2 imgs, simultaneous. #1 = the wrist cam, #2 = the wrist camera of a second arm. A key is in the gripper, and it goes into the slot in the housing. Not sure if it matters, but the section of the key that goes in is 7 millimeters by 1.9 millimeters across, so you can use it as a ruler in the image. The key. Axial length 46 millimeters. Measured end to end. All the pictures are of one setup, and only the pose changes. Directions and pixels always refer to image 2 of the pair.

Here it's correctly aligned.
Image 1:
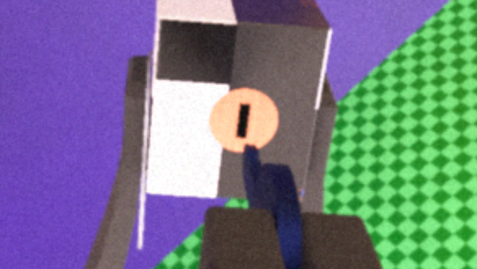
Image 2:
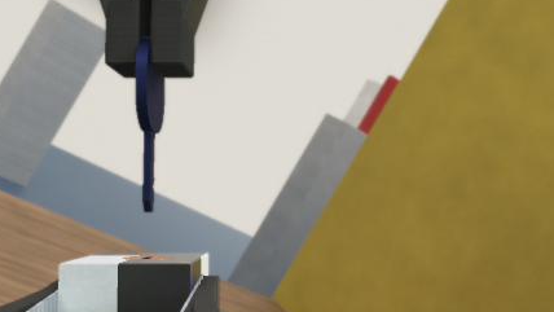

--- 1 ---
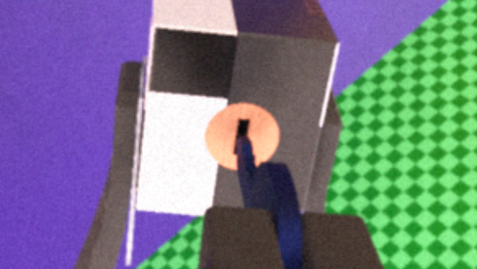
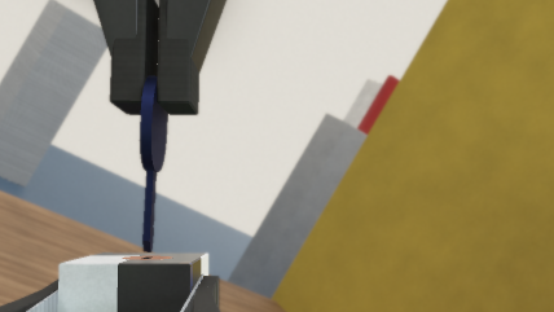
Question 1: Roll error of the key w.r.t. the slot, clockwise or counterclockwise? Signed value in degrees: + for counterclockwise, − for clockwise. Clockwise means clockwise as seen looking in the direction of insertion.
+1.5
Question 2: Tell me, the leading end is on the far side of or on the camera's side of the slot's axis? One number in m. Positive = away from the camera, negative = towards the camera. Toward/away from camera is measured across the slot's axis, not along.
0.000
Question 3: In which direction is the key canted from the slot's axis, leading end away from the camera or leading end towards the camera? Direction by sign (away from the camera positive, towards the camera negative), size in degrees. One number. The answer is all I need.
+1.0

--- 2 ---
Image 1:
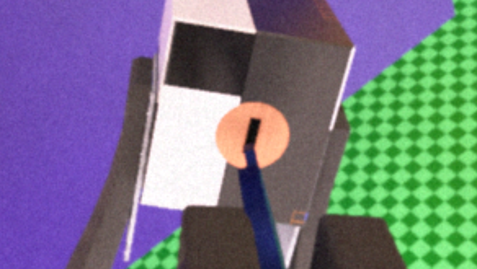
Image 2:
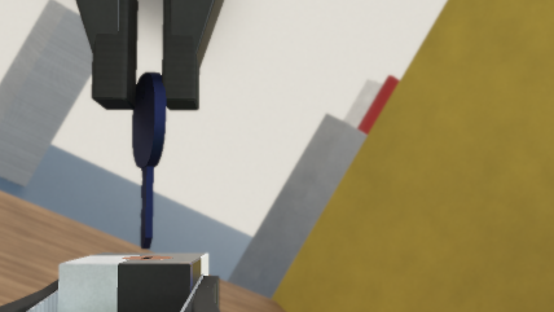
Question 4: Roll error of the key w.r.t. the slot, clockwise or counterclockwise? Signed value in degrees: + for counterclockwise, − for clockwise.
+25.5
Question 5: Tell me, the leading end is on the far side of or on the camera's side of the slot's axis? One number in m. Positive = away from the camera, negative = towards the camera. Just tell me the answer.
-0.001
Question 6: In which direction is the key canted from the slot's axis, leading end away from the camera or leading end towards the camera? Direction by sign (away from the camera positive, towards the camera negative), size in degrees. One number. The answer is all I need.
0.0

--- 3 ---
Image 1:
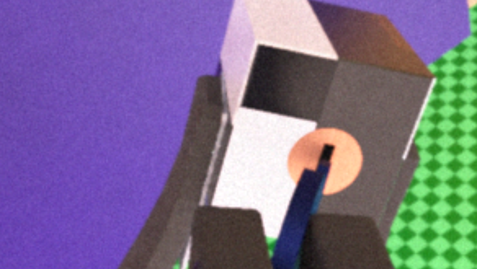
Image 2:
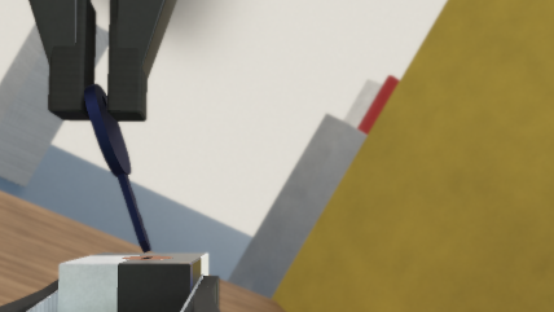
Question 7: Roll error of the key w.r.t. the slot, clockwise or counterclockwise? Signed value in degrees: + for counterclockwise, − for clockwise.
+3.5
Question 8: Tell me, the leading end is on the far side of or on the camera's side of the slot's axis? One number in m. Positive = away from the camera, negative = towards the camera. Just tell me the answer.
0.000

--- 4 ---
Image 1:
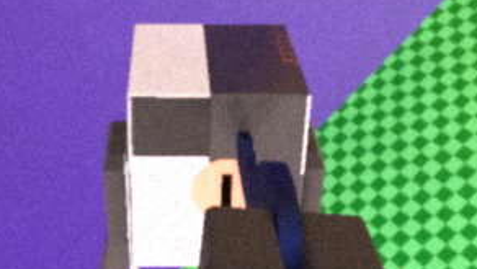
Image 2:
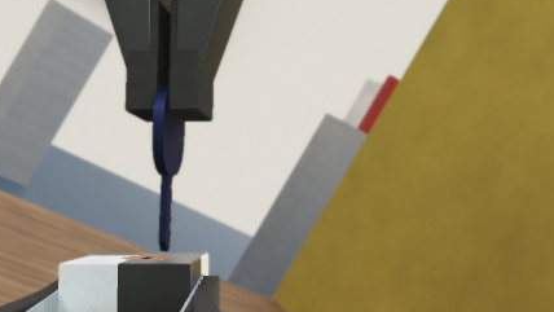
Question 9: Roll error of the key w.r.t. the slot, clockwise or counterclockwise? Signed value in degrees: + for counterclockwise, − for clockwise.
-4.2
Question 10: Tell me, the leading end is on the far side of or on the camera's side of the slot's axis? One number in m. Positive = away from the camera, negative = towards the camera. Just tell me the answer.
+0.011
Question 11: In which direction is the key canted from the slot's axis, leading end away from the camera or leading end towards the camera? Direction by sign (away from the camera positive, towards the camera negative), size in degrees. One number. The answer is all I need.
+2.1
